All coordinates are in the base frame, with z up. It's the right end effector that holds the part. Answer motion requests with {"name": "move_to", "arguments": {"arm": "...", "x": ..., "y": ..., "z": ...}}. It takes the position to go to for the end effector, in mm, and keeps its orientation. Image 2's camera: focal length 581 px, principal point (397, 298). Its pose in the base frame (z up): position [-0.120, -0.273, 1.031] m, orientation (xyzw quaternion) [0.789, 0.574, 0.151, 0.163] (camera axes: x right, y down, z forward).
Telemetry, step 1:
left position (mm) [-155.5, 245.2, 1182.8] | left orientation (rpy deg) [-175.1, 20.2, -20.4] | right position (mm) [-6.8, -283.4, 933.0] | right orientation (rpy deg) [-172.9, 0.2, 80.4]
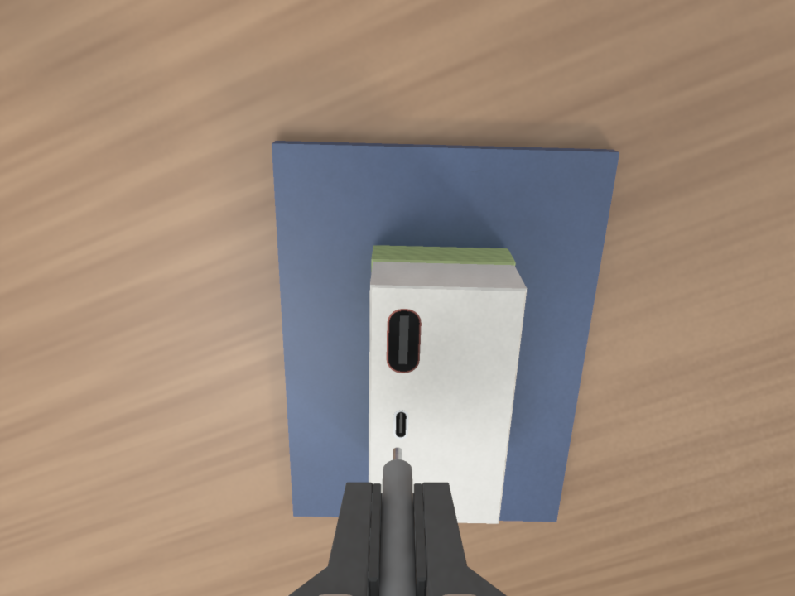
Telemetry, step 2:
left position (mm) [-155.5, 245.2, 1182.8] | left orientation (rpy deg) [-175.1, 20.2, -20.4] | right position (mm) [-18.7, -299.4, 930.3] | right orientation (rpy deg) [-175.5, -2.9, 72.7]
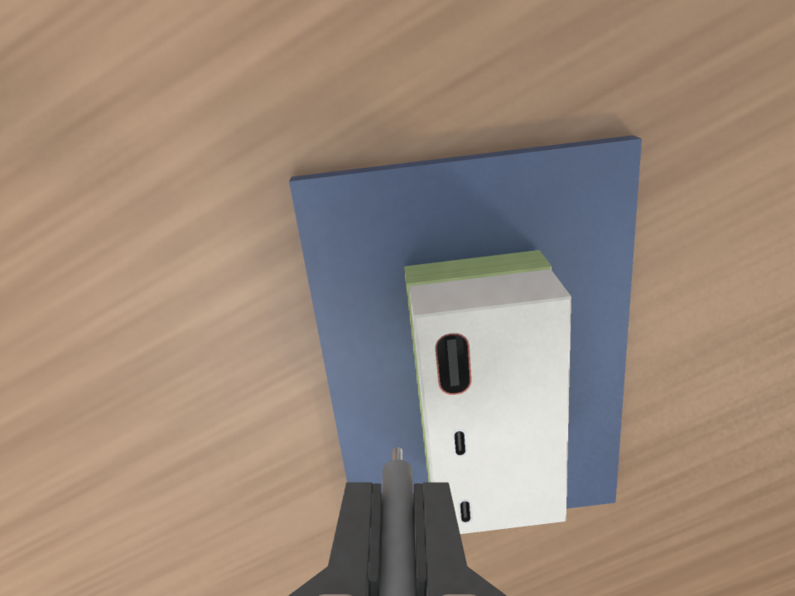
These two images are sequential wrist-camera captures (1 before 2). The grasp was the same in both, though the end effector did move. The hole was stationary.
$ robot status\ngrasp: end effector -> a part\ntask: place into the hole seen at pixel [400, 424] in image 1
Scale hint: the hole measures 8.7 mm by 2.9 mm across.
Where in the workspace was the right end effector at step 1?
[-6.8, -283.4, 933.0]

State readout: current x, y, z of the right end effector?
[-18.7, -299.4, 930.3]

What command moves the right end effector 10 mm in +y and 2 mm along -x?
{"name": "move_to", "arguments": {"arm": "right", "x": -20.7, "y": -289.4, "z": 930.3}}
